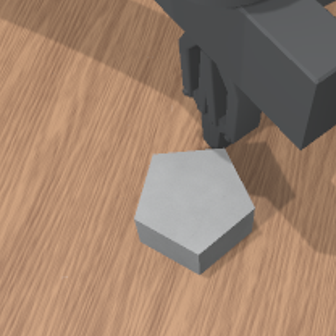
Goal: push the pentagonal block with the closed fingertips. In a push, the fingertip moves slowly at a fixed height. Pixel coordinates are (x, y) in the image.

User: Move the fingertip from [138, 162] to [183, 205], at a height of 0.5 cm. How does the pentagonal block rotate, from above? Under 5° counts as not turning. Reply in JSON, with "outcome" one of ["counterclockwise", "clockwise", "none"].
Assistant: {"outcome": "none"}
